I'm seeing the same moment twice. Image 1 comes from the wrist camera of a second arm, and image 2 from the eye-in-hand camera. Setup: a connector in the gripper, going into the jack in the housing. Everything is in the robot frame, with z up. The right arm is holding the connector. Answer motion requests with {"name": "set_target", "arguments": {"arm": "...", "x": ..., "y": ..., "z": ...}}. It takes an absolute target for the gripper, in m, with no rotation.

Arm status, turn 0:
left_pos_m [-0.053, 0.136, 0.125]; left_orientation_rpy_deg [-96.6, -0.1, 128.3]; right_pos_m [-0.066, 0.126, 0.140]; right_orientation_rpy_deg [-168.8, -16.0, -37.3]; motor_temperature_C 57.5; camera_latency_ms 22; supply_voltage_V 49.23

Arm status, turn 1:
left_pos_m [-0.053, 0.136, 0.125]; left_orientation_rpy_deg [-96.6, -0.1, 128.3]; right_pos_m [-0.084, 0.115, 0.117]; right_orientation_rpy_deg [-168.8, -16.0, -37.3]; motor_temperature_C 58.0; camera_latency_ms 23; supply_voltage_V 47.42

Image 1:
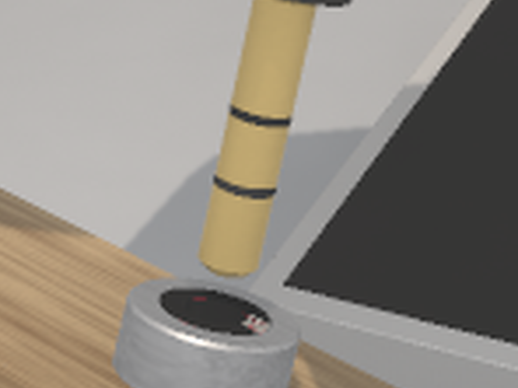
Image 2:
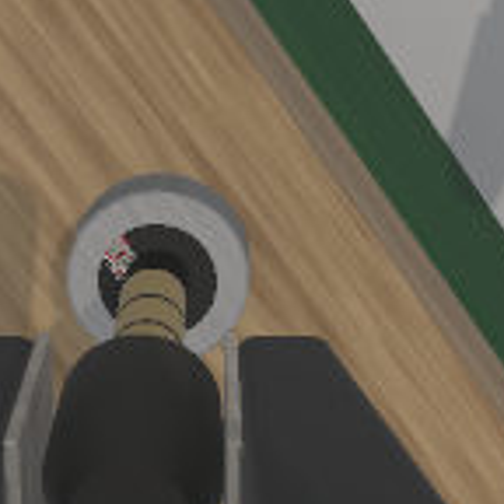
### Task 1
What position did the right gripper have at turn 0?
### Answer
[-0.066, 0.126, 0.140]
